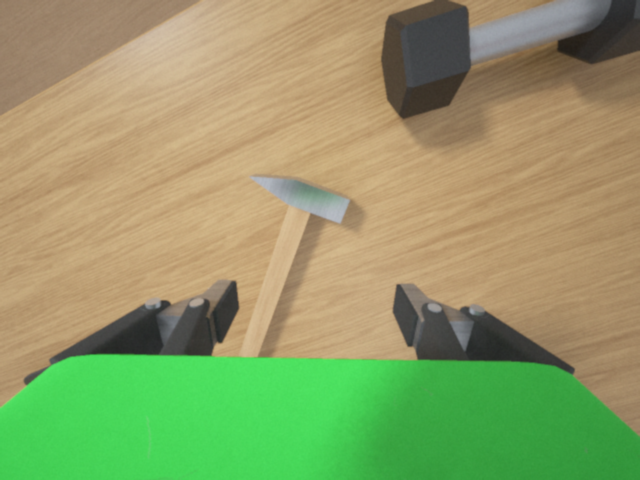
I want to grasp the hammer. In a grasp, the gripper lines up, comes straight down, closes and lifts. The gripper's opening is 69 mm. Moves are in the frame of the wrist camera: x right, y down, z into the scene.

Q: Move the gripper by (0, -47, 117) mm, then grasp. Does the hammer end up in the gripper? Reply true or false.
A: false

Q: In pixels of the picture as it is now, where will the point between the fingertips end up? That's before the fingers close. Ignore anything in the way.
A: (318, 216)

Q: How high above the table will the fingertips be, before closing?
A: 32 mm

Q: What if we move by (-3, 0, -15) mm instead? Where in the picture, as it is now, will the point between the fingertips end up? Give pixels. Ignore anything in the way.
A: (307, 304)

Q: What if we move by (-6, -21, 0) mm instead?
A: (302, 248)

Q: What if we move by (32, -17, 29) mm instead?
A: (375, 253)

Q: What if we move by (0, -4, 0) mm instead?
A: (316, 286)
